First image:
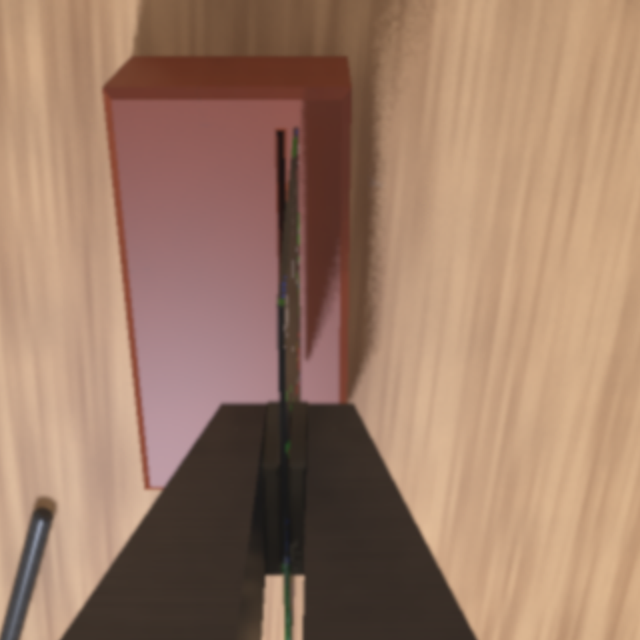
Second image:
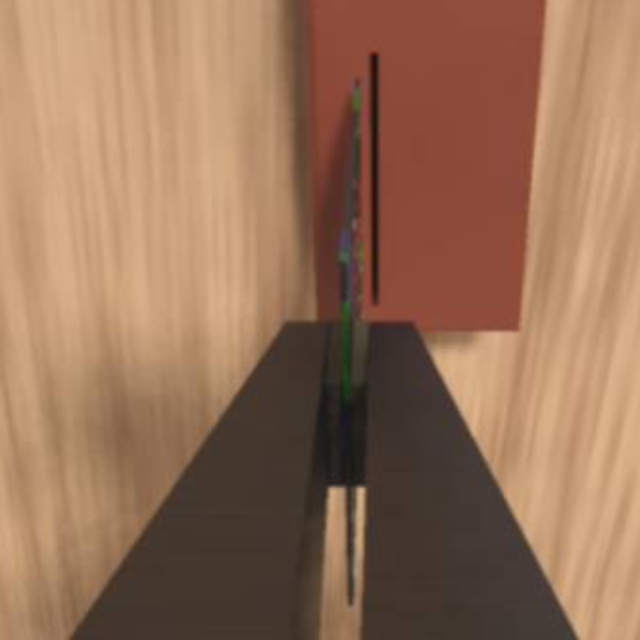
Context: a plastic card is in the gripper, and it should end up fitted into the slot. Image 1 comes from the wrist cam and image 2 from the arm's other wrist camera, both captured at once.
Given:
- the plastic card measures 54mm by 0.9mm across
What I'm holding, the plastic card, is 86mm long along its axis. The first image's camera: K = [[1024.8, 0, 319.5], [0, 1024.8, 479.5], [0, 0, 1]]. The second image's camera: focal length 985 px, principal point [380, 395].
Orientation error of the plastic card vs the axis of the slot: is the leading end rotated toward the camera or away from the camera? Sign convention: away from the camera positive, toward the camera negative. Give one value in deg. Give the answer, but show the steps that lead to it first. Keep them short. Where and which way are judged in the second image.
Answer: Leading end at [359, 212]
50 mm back along its center line: [353, 325]
If it were straight, that would be at [353, 325]
The difference has a component of 0.0 px away from the camera
At about 5.53 px/mm, that's 0.0 / 5.53 = 0.0 mm
Its tail end leans asin(0.0 / 50) = 0° that way
Answer: 0

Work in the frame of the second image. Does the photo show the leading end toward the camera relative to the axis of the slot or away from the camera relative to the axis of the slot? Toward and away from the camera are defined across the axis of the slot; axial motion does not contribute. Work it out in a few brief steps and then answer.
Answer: The second image: leading end at [359, 212], slot at [374, 189]
The first image: leading end at [297, 269], slot at [283, 269]
Let g be the gap along the axis, d the offset away from the second image's camera, and s the offset to the right in the second image
s ≈ -3.0 mm
In the second image it looks 4.8 mm out along the axis: 0.33 g + 0.94 d + 0.02 s = 4.8
In the first image it looks -0.3 mm out along the axis: 0.34 g - 0.94 d + 0.06 s = -0.3
Solving: g = 7.1 mm, d = 2.7 mm
Answer: away

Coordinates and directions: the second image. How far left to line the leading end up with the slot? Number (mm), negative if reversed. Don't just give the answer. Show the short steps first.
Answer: Leading end at [359, 212], slot at [374, 189]
Gap along the axis ≈ 7.1 mm
Pushed straight in, it lands at [360, 200]
Its miss has a component of 14.2 px left
Scale that way ≈ 4.76 px/mm
Offset = 14.2 / 4.76 = 3.0 mm
Answer: -3.0
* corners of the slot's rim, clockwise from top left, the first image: [276, 133], [285, 133], [289, 388], [281, 388]
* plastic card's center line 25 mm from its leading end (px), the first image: [295, 319]
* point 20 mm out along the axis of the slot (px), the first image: [280, 307]
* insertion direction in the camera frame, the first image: [0.00, -0.52, 0.85]
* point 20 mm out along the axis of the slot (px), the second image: [374, 224]
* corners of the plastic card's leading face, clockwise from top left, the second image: [355, 85], [360, 85], [362, 324], [358, 324]
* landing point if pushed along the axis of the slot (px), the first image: [298, 257]
